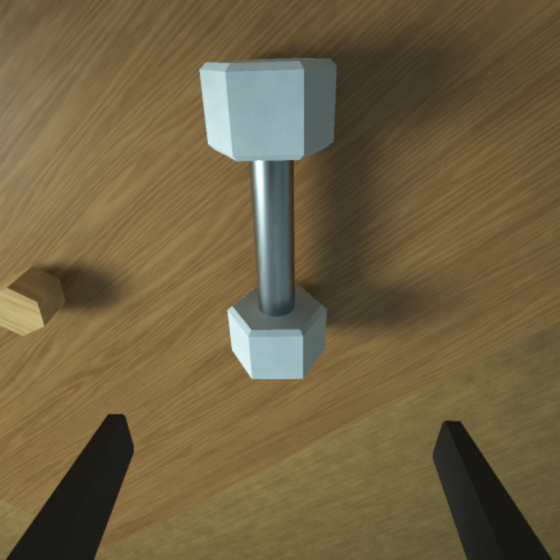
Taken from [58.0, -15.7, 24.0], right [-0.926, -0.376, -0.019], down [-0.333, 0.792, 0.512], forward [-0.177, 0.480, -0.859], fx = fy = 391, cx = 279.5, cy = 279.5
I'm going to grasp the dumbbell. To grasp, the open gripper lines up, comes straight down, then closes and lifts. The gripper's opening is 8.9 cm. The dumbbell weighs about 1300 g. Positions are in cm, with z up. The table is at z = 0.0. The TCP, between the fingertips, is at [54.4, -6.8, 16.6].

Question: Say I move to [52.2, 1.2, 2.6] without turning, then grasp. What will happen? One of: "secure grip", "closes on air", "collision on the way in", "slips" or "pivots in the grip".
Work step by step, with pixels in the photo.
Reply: Open fingertips: [209, 340] and [335, 343]
Their height above the table: 2.6 cm
Way in: clear.
The fingers overlap it by 3.1 cm from their tips.
Width at the pads: 6.5 cm
Once gripped, the pads press on it head-on.
Weight: about 1300 g
Center of mass: [274, 235], 8.6 cm horizontally from the middle of where it's gripped
That's more twist than the pads can resist.
Answer: pivots in the grip

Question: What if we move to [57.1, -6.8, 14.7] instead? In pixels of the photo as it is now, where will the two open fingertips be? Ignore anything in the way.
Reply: [68, 360] and [347, 365]

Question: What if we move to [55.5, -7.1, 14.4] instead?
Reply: [124, 360] and [394, 365]

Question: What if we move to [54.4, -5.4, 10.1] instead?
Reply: [174, 328] and [372, 331]

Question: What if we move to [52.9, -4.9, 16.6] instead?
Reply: [165, 480] and [443, 486]
